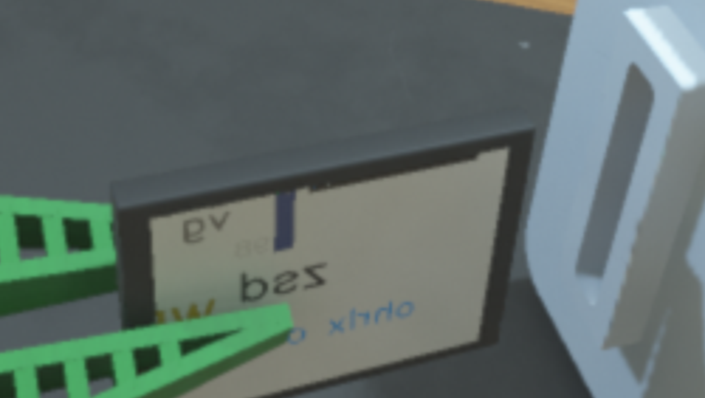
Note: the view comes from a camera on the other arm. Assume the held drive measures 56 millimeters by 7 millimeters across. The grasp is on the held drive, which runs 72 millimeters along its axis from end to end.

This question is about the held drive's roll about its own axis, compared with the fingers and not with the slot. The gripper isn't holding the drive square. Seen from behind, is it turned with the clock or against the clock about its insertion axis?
It's turned against the clock.
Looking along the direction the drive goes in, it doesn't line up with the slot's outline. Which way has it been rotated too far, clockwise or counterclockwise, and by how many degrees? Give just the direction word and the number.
counterclockwise 3
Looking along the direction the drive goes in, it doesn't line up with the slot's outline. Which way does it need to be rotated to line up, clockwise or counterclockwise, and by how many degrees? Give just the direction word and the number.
clockwise 3
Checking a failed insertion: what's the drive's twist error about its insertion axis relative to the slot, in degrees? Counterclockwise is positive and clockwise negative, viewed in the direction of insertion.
3°
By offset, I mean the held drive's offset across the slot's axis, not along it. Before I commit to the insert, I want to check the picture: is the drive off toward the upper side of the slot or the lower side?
It's off toward the lower side in the picture.
